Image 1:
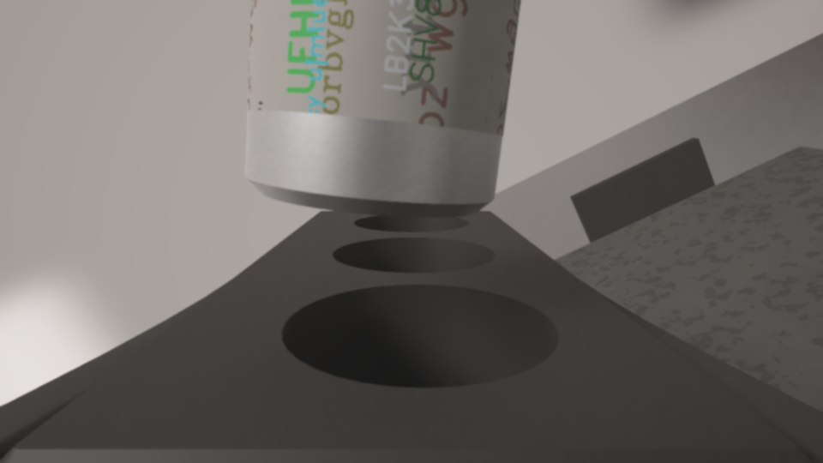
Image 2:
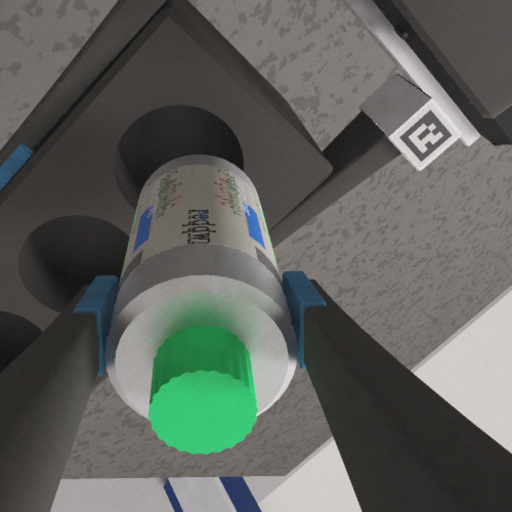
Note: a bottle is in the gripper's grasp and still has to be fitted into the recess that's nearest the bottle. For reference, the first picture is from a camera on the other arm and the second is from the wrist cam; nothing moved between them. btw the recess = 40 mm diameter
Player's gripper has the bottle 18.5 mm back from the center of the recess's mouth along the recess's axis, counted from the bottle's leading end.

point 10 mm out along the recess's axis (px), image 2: (181, 181)
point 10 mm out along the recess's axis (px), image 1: (419, 256)
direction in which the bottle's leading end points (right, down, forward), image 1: [-0.10, 0.98, 0.18]
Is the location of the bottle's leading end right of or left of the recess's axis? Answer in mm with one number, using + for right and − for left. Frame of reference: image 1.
-7.0
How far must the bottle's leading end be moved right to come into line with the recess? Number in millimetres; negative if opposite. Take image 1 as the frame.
7.0
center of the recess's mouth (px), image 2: (179, 168)
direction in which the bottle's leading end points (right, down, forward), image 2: [-0.05, -0.43, 0.90]
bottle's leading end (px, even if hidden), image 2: (199, 210)
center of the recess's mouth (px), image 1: (419, 322)
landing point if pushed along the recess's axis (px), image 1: (372, 320)
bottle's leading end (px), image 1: (371, 198)
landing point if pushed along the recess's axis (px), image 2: (194, 183)
